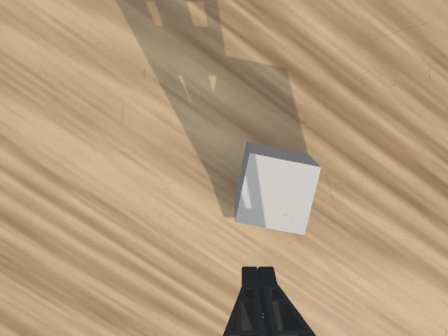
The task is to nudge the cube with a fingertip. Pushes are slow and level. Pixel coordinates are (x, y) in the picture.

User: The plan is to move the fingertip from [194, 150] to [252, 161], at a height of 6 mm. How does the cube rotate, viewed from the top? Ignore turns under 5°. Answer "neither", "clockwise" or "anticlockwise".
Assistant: clockwise
